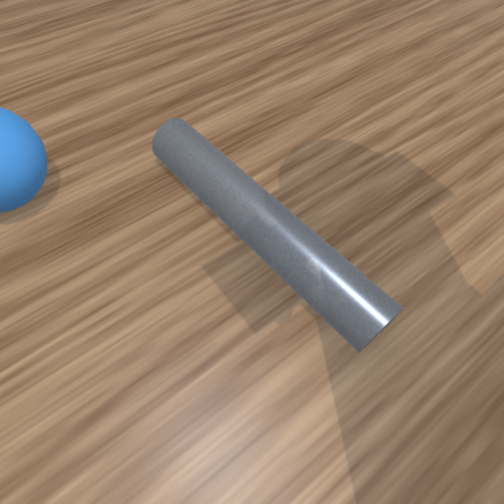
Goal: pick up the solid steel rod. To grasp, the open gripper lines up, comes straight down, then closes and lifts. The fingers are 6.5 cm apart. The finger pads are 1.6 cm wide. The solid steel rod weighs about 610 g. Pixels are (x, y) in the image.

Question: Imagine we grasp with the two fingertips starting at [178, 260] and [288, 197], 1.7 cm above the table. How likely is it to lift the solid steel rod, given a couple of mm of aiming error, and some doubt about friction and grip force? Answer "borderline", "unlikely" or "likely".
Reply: borderline
